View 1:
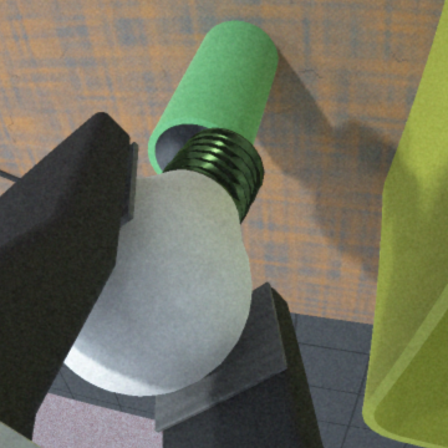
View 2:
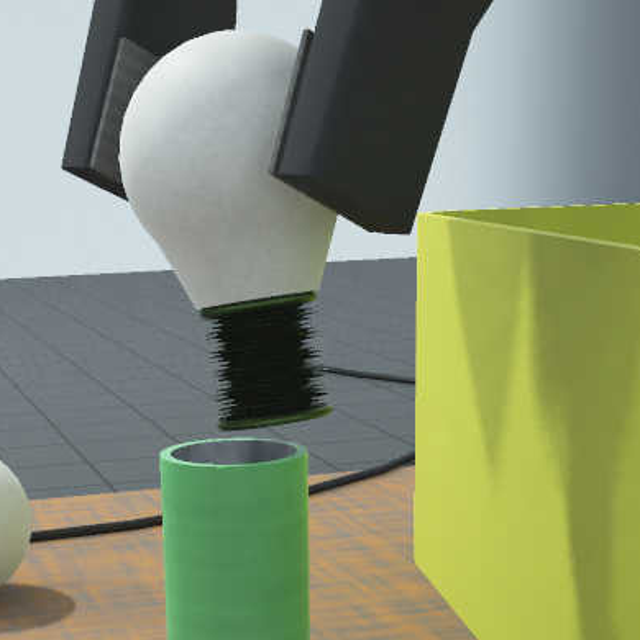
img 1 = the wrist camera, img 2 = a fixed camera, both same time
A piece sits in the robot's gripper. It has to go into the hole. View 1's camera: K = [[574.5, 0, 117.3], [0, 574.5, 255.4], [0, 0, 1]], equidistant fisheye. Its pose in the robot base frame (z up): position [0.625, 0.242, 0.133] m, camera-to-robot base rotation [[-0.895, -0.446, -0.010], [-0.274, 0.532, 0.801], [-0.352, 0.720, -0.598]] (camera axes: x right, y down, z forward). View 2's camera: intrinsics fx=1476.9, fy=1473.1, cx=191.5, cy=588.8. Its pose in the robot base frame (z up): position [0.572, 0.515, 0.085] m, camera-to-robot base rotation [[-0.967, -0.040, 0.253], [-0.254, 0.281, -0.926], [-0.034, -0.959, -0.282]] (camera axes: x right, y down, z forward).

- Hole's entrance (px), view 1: (195, 159)
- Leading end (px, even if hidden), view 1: (223, 164)
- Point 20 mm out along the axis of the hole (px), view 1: (166, 227)
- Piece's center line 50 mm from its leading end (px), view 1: (99, 351)
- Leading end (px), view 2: (275, 421)
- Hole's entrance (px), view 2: (233, 451)
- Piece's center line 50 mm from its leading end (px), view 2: (221, 52)
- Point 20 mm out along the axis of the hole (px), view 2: (229, 305)
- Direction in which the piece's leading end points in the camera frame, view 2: [0.15, 0.97, 0.17]
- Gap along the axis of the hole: 3.3 mm
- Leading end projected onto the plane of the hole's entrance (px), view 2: (275, 445)
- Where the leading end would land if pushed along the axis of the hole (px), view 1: (227, 154)
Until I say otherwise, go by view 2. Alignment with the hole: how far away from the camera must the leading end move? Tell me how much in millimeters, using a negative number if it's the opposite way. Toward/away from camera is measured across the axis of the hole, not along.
-3.8
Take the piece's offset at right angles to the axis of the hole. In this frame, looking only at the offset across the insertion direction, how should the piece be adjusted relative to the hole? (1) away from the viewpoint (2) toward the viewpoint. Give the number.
2
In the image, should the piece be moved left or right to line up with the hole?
Left
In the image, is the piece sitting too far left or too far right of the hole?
Right
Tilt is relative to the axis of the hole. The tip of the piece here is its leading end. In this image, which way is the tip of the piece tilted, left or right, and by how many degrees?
Right, 7 degrees
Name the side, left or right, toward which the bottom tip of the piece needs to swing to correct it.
left
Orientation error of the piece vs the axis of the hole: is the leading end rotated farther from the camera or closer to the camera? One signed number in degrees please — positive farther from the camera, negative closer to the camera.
-6
